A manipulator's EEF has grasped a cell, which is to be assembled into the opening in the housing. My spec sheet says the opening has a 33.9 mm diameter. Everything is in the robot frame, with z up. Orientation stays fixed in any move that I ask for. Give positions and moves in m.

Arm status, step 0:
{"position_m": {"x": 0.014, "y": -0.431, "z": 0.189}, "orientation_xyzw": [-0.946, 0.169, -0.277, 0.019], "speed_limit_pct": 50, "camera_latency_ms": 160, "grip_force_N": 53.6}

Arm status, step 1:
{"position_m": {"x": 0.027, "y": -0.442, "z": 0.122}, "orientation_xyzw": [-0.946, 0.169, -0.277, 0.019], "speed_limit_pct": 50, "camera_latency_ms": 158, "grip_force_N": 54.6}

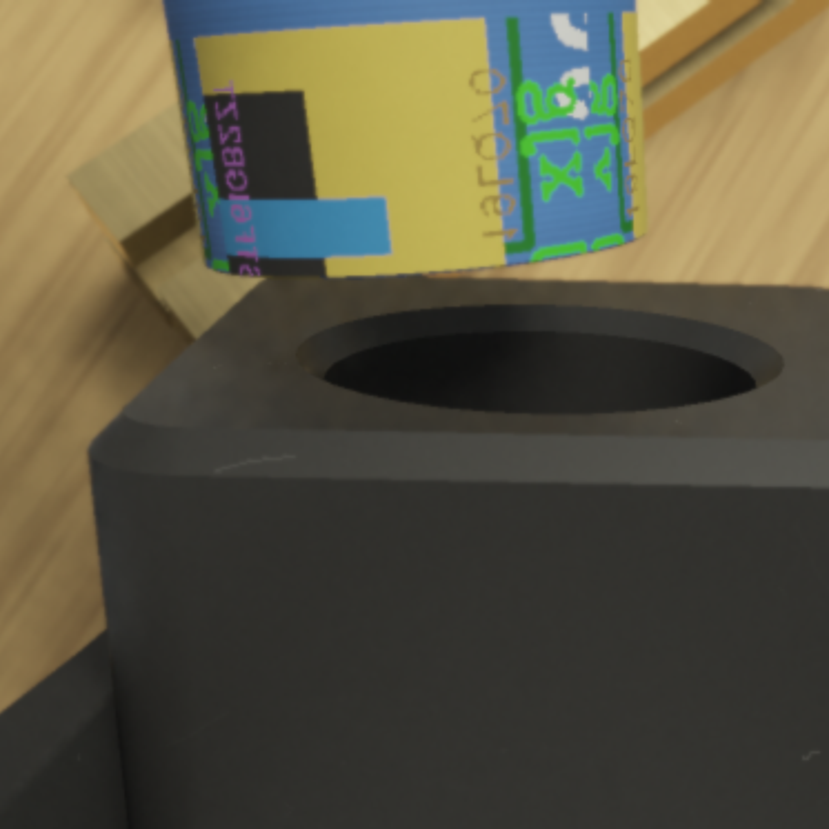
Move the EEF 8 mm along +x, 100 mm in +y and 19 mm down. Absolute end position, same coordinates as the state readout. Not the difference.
{"x": 0.035, "y": -0.342, "z": 0.103}
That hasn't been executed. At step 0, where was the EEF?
{"x": 0.014, "y": -0.431, "z": 0.189}
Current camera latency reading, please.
158 ms
